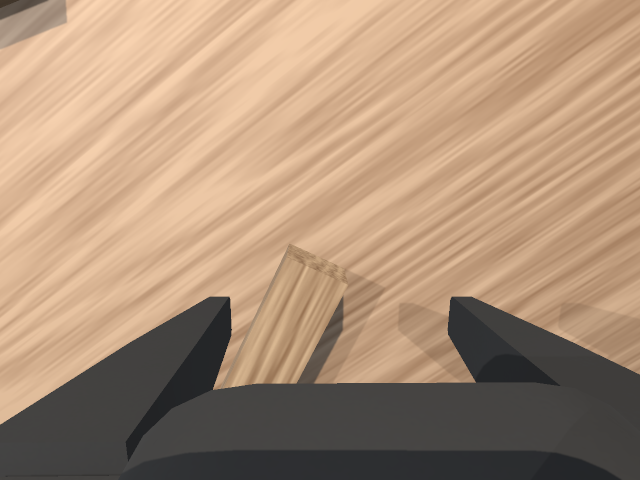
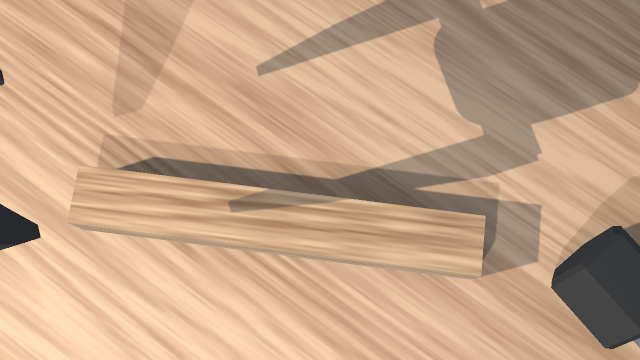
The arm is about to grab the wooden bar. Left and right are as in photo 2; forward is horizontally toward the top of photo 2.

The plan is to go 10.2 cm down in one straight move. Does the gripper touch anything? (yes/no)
yes
